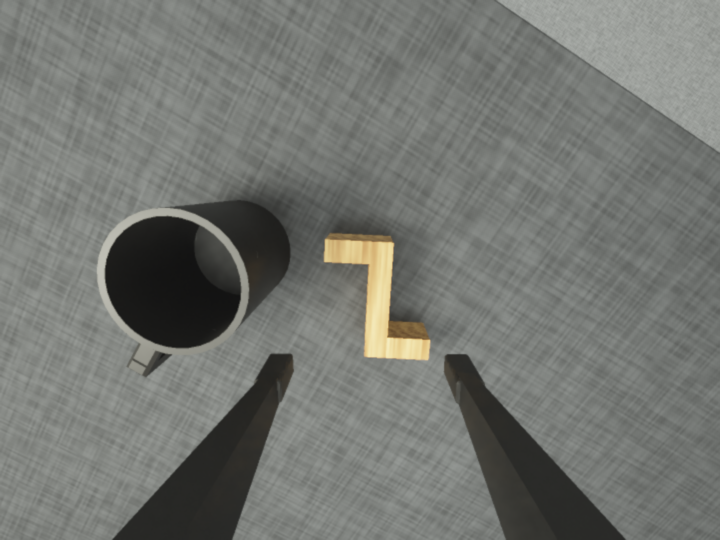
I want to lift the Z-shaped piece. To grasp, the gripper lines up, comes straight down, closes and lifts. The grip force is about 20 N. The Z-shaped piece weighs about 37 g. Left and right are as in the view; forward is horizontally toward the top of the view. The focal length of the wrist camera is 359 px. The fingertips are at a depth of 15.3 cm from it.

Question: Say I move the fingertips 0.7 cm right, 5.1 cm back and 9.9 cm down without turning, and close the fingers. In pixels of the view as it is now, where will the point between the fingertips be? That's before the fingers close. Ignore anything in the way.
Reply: (377, 363)

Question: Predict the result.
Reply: The fingers miss it, and close on air.

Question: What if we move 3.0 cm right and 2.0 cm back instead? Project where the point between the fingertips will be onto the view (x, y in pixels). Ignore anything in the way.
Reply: (437, 406)

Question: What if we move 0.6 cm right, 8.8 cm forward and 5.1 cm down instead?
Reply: (381, 156)

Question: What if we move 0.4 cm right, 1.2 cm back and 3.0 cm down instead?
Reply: (375, 357)

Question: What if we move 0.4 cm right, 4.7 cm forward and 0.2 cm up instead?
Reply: (378, 255)

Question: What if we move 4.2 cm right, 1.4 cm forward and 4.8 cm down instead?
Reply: (446, 298)

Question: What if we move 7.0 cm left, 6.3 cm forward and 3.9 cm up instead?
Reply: (123, 224)

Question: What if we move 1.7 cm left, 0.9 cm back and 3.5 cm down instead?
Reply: (335, 347)

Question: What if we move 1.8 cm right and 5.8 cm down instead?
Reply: (399, 315)
